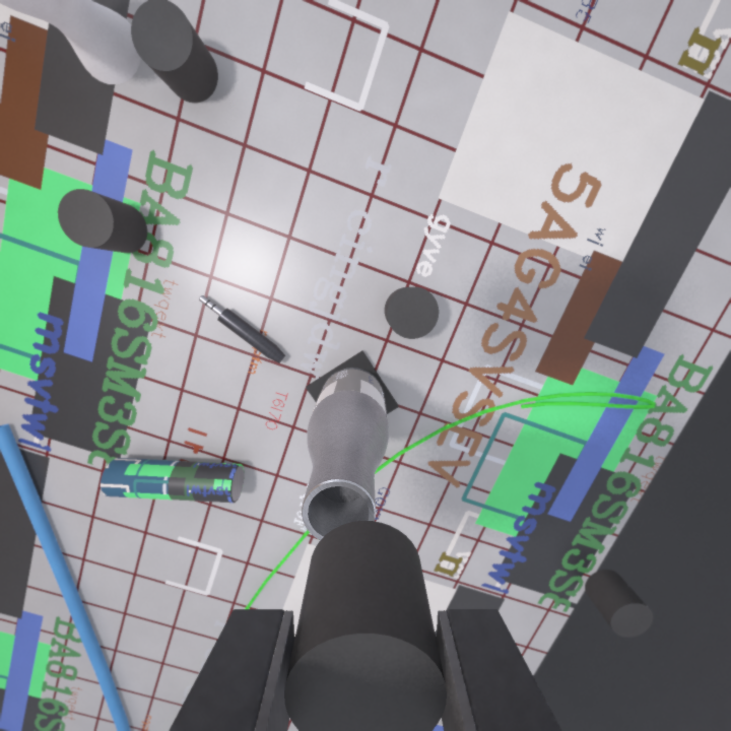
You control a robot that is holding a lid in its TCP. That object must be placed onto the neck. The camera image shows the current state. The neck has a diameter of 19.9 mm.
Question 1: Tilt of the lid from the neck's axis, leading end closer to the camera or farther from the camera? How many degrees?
0.0°
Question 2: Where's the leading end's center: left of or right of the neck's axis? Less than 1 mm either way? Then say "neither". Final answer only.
right
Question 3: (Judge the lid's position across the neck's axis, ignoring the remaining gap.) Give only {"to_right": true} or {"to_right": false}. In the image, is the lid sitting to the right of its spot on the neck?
{"to_right": true}
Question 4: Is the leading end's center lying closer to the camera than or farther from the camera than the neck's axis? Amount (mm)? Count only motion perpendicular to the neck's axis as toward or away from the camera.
1.0 mm farther
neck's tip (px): (338, 513)
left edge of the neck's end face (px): (301, 511)
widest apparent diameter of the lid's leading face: 110 px
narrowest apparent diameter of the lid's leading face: 93 px
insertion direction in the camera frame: [0.00, -0.22, 0.98]
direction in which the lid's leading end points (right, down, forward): [0.00, -0.22, 0.98]
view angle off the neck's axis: 36.4°
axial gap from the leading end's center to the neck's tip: 16.5 mm
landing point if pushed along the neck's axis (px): (365, 518)
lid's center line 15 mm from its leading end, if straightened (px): (365, 636)
